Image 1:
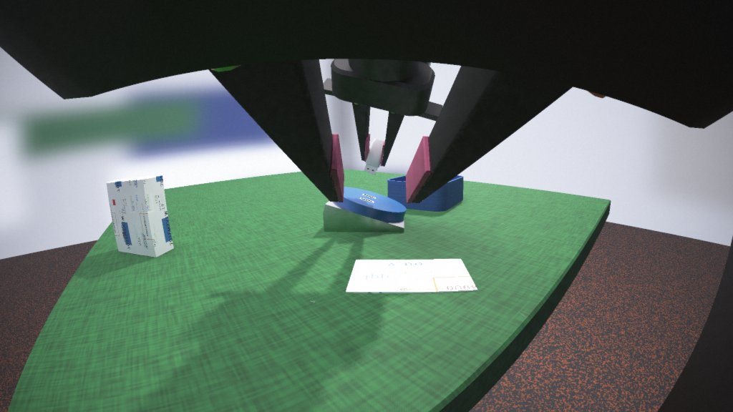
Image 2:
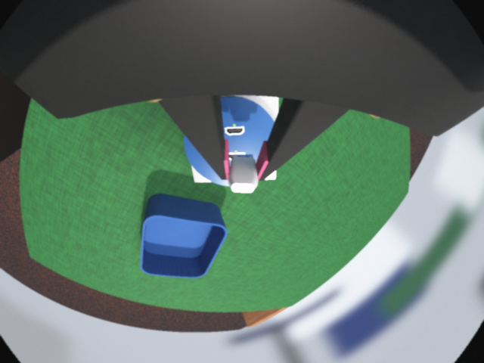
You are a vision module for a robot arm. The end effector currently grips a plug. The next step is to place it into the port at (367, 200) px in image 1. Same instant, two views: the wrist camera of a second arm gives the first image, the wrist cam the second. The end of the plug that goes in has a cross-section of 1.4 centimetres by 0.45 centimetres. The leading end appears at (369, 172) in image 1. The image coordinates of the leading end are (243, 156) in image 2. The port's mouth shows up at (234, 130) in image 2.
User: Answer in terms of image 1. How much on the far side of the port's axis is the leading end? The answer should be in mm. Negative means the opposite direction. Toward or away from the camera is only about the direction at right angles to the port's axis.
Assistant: 12.3
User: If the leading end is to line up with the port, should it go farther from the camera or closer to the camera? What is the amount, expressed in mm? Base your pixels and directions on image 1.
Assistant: closer, 12.3 mm
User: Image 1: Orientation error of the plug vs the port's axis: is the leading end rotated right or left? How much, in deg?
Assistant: left, 2°
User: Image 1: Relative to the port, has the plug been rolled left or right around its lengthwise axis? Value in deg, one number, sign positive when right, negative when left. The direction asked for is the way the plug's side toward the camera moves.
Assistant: -4
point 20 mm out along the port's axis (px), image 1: (371, 183)
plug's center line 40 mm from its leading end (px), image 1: (380, 140)
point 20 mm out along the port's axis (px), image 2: (234, 137)
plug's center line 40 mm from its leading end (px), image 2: (242, 187)
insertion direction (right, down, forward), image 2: [0.01, -0.54, 0.84]
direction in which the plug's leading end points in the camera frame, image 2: [0.04, -0.55, 0.83]
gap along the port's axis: 29.5 mm
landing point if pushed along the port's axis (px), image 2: (242, 143)
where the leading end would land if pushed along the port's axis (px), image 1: (363, 196)
